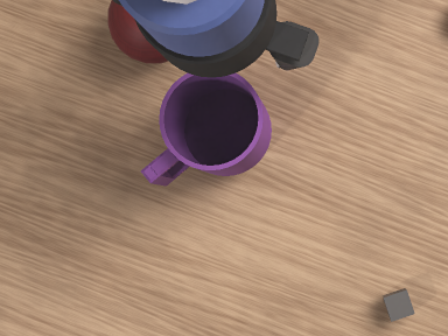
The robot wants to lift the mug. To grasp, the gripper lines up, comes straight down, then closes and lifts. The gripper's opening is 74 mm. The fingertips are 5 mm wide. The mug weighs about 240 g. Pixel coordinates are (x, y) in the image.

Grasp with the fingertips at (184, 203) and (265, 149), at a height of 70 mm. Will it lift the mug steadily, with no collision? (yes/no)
no
